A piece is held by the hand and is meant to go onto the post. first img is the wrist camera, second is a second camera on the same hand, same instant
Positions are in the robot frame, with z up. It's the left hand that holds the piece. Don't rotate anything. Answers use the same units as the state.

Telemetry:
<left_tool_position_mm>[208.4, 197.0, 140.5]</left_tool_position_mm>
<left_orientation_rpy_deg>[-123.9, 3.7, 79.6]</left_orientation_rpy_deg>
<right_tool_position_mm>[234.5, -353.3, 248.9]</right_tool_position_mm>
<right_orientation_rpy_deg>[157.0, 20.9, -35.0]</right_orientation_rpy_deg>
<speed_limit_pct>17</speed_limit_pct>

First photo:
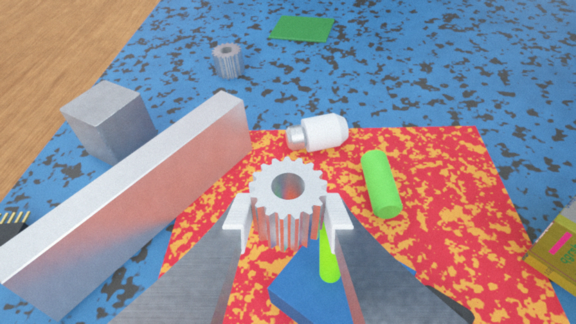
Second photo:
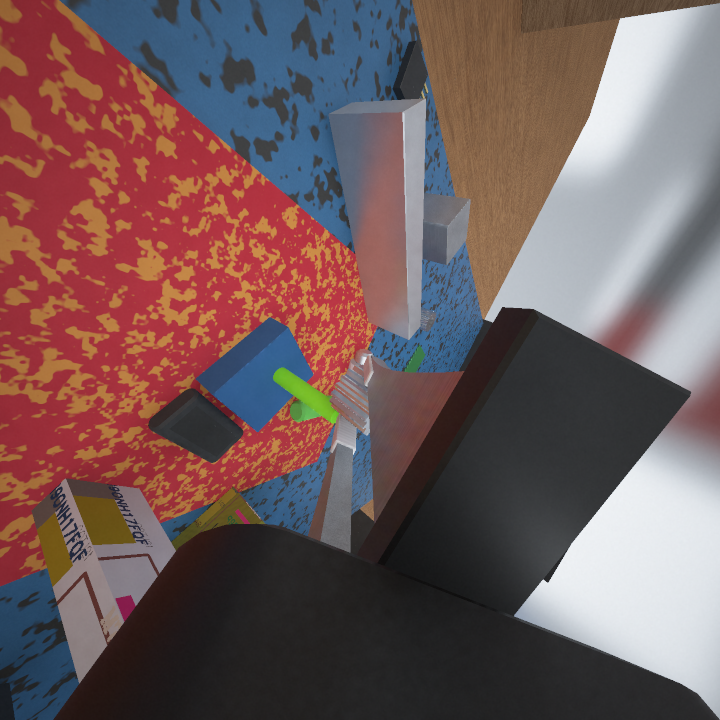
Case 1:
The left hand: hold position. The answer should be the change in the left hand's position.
[0.0, 0.0, 0.0]

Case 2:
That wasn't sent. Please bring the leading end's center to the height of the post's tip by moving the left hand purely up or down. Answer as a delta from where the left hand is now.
[0.0, 0.0, -1.1]
